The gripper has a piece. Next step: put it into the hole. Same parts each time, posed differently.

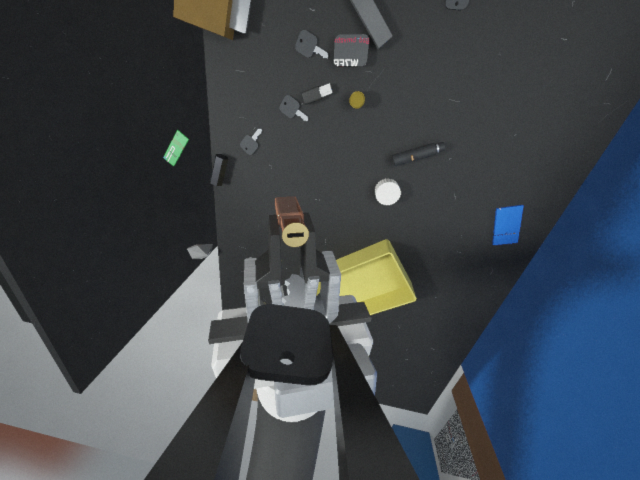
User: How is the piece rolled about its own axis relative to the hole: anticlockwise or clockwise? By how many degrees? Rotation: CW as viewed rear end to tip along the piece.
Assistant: 10 degrees clockwise
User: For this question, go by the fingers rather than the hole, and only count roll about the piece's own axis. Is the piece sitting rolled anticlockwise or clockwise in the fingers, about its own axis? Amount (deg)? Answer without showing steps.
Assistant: 10 degrees clockwise
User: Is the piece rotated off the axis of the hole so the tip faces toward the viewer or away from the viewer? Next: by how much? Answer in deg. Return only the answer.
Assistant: 3 degrees away
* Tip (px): [294, 276]
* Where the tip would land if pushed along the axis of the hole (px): [285, 236]
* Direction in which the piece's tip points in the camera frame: [0.00, -0.43, 0.90]

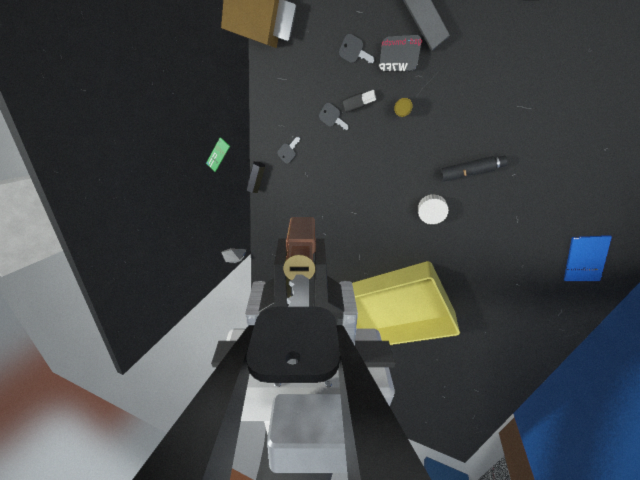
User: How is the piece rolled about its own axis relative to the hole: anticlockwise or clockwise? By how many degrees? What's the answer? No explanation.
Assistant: 0 degrees
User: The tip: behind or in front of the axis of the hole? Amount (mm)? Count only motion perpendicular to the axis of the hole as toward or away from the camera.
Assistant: 3 mm in front
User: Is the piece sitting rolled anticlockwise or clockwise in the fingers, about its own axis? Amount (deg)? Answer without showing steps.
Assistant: 0 degrees
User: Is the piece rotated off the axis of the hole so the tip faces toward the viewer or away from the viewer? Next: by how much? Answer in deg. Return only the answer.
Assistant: 0 degrees
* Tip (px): [299, 276]
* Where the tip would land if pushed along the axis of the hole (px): [300, 262]
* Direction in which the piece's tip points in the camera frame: [0.00, -0.43, 0.90]

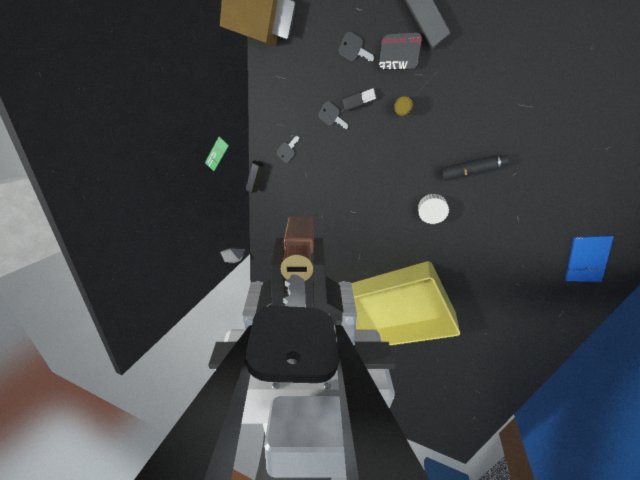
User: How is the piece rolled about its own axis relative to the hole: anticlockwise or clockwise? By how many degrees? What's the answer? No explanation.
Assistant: 7 degrees clockwise
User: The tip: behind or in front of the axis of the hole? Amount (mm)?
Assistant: 2 mm in front
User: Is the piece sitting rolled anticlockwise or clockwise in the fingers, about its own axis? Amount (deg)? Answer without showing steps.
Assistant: 7 degrees clockwise
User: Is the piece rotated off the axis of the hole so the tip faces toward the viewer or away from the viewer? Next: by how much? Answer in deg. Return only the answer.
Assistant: 0 degrees
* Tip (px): [294, 276]
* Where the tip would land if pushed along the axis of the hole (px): [295, 265]
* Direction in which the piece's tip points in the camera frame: [-0.05, -0.43, 0.90]

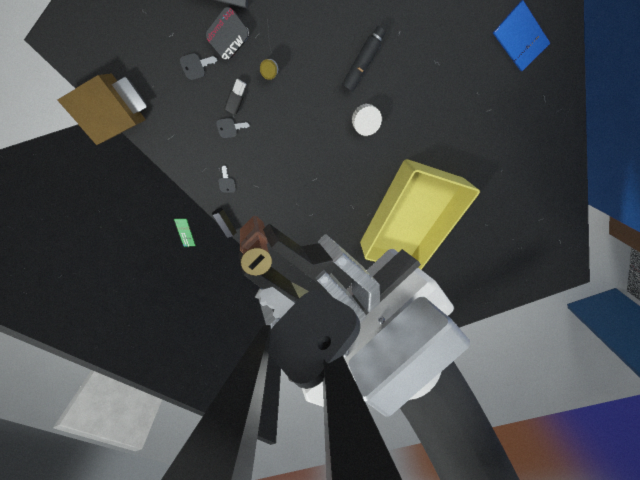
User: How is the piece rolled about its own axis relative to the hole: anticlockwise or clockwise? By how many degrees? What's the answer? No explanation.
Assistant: 12 degrees clockwise
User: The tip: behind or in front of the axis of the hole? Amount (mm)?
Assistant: 2 mm behind
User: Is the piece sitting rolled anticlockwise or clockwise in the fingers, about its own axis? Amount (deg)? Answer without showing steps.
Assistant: 34 degrees anticlockwise
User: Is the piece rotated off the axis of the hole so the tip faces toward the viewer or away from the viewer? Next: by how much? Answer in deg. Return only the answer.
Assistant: 6 degrees away
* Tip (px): [262, 293]
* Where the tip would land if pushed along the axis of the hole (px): [258, 265]
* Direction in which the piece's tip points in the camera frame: [-0.58, -0.19, 0.79]

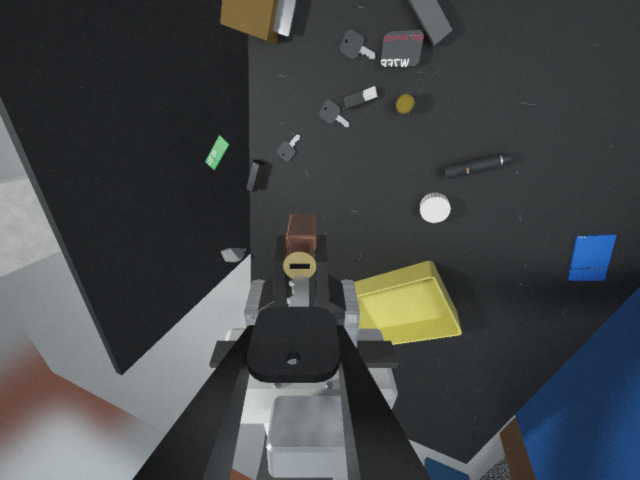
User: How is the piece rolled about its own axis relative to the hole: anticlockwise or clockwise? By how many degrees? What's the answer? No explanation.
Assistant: 0 degrees
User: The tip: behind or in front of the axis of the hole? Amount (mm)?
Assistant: 0 mm
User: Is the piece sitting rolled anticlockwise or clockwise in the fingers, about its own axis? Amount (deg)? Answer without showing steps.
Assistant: 0 degrees
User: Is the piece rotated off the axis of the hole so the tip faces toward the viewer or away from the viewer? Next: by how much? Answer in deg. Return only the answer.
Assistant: 0 degrees
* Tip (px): [299, 276]
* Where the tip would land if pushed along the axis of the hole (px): [299, 266]
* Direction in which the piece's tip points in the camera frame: [0.00, -0.43, 0.90]

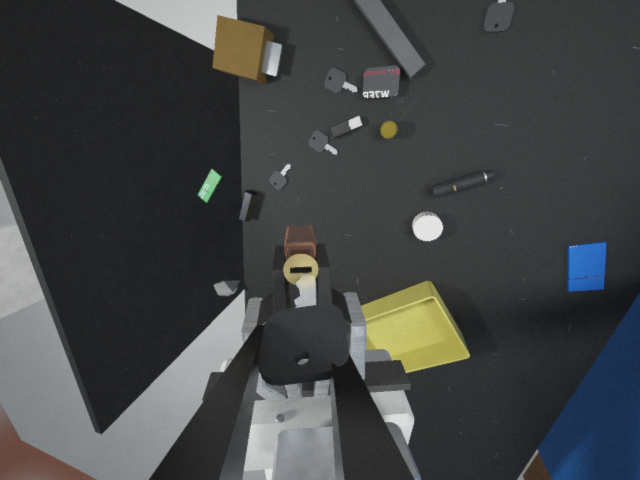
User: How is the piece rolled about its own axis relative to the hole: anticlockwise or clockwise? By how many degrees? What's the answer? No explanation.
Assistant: 9 degrees anticlockwise
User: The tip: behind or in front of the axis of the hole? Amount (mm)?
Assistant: 2 mm behind
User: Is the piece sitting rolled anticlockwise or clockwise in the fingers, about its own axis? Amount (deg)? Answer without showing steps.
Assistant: 11 degrees anticlockwise
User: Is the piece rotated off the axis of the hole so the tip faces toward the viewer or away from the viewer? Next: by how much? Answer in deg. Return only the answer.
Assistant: 8 degrees toward
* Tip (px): [305, 276]
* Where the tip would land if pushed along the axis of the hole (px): [305, 274]
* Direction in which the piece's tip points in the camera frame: [0.00, -0.43, 0.90]

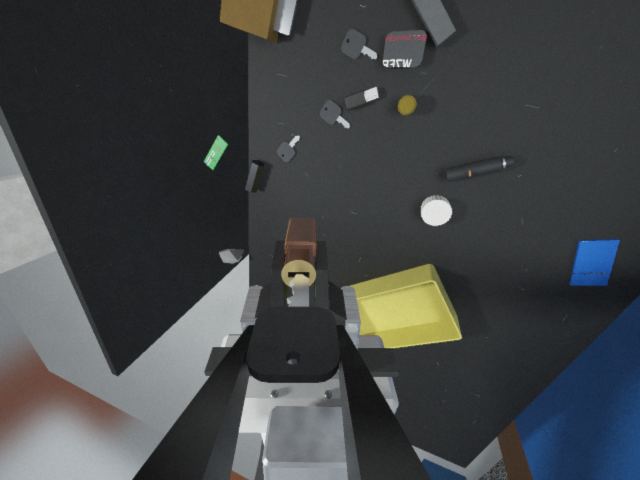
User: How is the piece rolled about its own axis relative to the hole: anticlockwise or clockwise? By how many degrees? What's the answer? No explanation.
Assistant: 0 degrees
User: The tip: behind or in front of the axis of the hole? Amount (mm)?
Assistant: 0 mm
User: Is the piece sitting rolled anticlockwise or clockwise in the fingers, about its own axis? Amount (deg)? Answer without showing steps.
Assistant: 1 degree clockwise
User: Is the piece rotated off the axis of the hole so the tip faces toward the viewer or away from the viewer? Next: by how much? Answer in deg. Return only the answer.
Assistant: 0 degrees
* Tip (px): [299, 276]
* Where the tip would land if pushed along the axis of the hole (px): [299, 274]
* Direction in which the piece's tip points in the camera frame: [0.00, -0.43, 0.90]

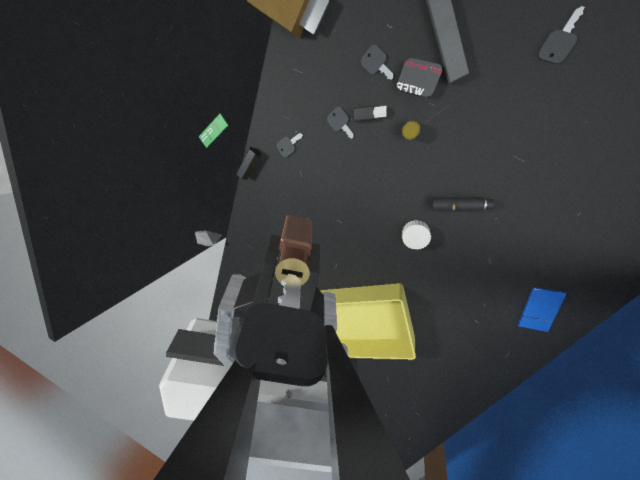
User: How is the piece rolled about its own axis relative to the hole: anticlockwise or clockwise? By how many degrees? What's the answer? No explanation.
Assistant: 0 degrees
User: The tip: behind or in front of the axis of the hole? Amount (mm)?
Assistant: 0 mm
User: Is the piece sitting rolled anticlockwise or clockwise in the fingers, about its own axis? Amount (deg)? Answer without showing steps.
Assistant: 13 degrees clockwise
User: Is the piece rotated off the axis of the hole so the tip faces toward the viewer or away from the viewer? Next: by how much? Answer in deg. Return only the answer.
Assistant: 0 degrees
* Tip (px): [291, 276]
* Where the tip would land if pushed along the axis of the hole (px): [291, 273]
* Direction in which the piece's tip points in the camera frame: [0.00, -0.43, 0.90]
